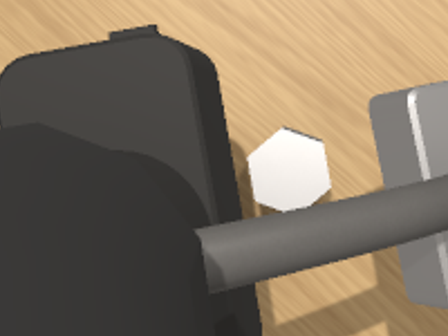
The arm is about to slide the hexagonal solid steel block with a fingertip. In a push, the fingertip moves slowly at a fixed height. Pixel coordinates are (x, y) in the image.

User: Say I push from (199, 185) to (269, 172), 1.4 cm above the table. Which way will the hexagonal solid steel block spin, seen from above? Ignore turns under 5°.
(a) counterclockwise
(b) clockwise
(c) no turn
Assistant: c
